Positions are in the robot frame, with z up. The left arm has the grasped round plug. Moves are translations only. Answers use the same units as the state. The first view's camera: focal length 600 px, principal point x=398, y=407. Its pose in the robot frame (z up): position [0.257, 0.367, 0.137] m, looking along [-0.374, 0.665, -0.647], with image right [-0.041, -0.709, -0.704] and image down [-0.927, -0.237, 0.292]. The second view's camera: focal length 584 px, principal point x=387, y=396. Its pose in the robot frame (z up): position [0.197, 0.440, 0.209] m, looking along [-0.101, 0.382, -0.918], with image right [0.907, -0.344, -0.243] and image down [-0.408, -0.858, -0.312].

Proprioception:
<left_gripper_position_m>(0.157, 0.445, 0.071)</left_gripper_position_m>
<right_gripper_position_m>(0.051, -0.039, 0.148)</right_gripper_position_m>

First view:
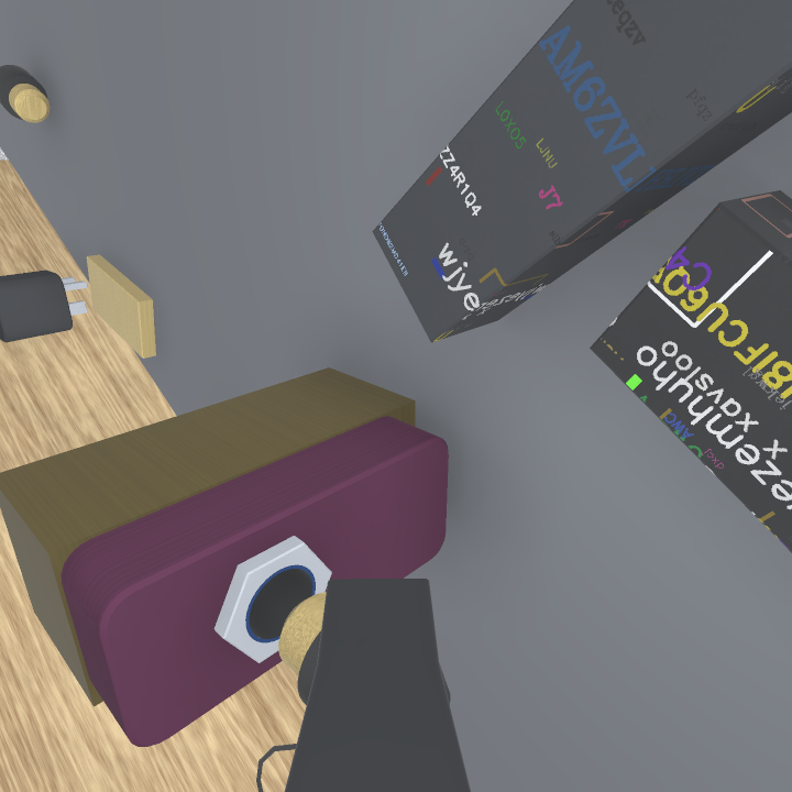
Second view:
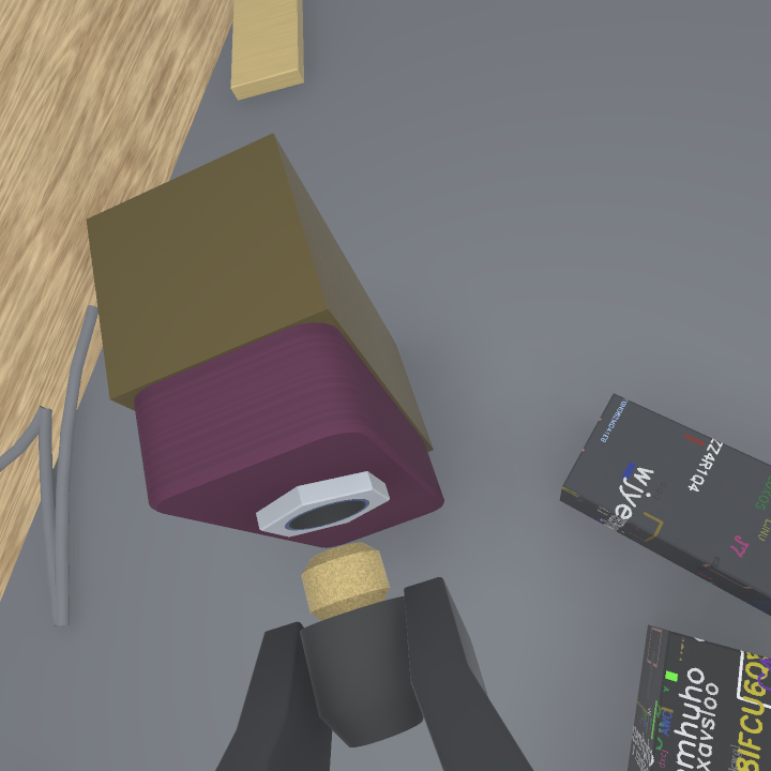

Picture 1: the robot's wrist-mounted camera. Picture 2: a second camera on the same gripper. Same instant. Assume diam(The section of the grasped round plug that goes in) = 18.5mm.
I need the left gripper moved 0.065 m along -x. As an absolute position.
(0.092, 0.445, 0.071)
